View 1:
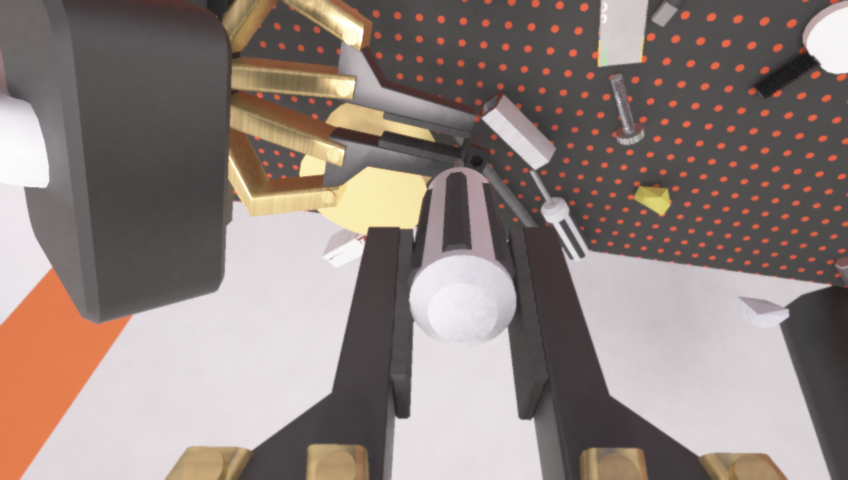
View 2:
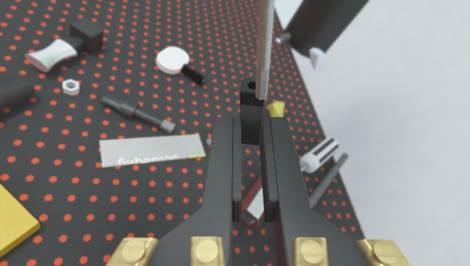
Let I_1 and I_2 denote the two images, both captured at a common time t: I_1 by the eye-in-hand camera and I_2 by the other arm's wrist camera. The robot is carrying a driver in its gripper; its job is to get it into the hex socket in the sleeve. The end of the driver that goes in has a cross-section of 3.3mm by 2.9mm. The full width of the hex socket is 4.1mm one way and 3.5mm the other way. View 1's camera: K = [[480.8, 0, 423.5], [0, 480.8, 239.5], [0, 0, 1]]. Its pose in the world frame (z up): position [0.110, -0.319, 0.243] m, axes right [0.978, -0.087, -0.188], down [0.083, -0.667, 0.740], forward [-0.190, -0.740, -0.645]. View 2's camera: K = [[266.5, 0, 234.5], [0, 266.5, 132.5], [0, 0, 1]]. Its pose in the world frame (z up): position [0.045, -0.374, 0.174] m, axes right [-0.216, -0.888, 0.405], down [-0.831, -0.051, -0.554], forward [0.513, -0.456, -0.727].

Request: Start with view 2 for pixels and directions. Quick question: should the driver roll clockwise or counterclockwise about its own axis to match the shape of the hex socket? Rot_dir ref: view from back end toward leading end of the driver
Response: Clockwise

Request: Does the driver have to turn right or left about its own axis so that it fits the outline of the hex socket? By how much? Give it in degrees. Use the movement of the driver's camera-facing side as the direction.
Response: Left, 21 deg

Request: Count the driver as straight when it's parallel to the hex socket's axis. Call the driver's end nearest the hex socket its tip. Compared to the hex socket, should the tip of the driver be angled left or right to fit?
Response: Left.

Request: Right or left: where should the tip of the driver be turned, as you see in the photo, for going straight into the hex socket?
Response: left

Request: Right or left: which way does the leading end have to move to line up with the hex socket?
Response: Left

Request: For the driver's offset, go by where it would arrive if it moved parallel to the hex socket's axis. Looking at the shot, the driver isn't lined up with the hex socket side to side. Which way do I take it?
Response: Left

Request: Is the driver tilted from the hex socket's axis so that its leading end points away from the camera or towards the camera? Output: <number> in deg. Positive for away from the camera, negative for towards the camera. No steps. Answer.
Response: +1

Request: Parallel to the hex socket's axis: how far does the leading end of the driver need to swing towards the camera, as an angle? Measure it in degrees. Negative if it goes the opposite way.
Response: +1

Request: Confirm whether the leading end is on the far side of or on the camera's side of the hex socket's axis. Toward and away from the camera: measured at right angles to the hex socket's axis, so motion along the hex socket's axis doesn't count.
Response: Camera's side
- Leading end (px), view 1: (458, 163)
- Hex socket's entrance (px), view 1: (476, 161)
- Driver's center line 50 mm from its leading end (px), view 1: (460, 224)
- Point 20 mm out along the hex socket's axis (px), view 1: (480, 182)
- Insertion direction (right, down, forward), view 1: [0.05, -0.44, 0.90]
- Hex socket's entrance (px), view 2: (253, 85)
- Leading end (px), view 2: (261, 96)
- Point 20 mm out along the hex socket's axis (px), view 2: (257, 18)
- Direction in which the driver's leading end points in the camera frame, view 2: [0.03, 0.64, 0.76]
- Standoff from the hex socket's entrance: 0.2 mm
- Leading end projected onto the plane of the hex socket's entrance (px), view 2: (261, 97)
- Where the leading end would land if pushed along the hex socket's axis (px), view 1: (458, 163)

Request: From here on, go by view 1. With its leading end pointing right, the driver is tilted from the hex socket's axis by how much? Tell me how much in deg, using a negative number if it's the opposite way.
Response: 0

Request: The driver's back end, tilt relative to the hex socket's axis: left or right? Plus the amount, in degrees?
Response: 0 deg
